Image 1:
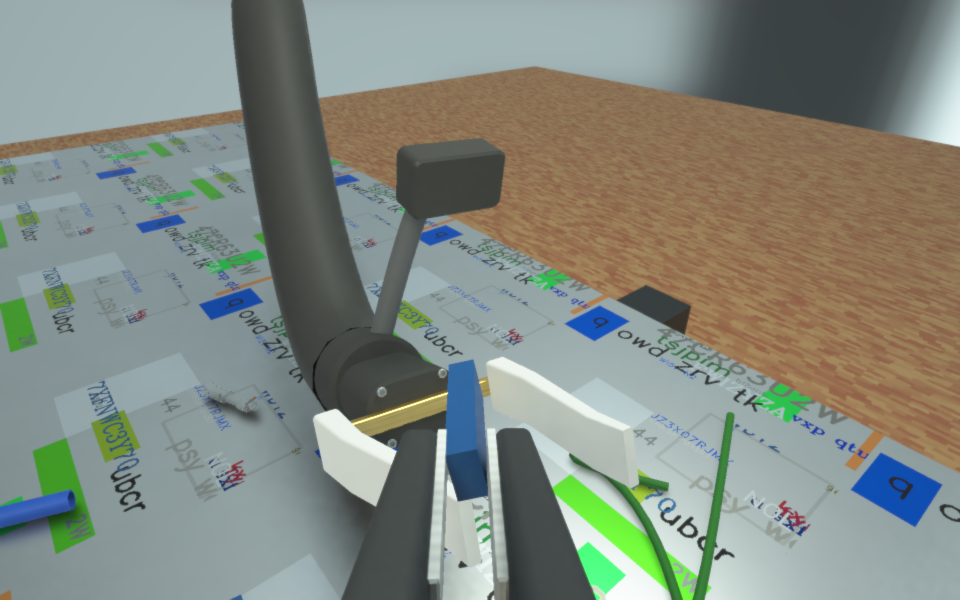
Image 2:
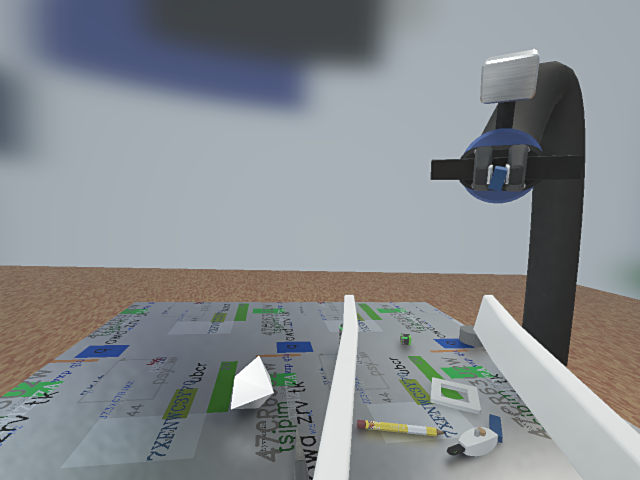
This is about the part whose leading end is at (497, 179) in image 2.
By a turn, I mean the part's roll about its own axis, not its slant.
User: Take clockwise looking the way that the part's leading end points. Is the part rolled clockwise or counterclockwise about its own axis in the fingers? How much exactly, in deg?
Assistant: 13 deg counterclockwise
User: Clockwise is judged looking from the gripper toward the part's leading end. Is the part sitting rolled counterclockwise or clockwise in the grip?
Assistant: Counterclockwise
